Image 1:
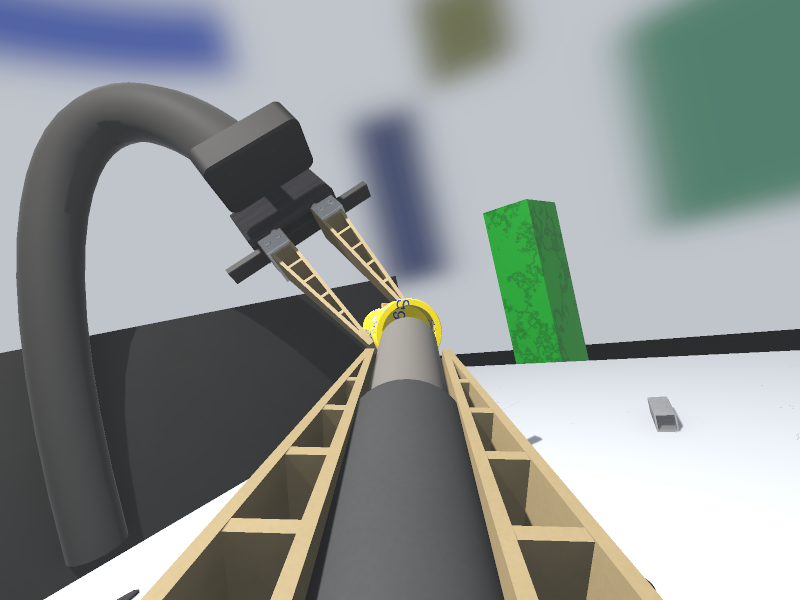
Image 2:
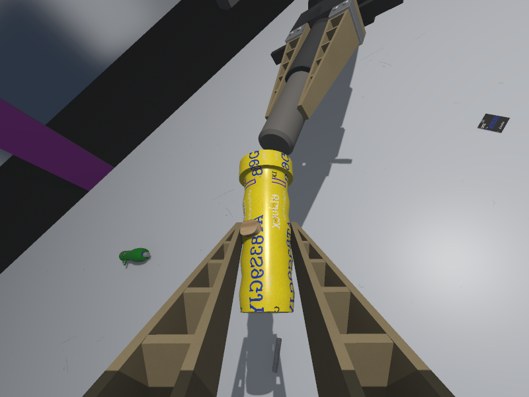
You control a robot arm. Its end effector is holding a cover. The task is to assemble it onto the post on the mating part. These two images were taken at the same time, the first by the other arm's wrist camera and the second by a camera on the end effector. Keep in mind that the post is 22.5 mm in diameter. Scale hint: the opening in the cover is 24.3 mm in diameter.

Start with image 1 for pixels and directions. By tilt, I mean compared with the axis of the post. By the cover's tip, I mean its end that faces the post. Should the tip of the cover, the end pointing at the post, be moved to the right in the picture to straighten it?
No

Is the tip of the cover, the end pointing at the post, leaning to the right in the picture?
Yes

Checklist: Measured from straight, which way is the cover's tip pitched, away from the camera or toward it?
The tip is pitched 16° toward the camera.

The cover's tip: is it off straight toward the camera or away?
Toward, by 16°.

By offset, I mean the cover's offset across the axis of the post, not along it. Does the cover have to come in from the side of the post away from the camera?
Yes

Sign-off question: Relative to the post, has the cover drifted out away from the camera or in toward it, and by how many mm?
Out away from the camera, 0.7 mm
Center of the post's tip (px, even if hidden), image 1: (408, 342)
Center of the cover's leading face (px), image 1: (409, 332)
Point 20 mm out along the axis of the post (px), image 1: (408, 327)
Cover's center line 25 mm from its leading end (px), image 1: (397, 330)
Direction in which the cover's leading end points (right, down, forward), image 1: [0.21, -0.05, -0.98]
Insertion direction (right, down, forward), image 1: [-0.03, 0.23, -0.97]
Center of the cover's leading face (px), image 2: (265, 165)
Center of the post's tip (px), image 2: (274, 145)
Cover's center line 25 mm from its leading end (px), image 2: (266, 205)
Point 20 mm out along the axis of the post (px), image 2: (262, 170)
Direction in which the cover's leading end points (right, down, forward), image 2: [0.00, -0.90, 0.44]
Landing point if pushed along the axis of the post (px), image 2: (274, 146)
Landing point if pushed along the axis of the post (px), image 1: (409, 344)
